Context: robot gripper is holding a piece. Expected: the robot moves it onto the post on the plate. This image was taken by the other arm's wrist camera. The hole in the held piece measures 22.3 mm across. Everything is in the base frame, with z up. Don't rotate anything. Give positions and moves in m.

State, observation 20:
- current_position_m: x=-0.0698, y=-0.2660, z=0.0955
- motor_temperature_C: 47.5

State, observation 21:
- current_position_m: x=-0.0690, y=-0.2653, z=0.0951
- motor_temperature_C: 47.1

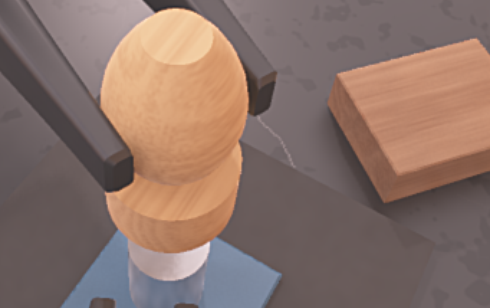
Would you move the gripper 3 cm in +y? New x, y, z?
x=-0.0690, y=-0.2353, z=0.0951
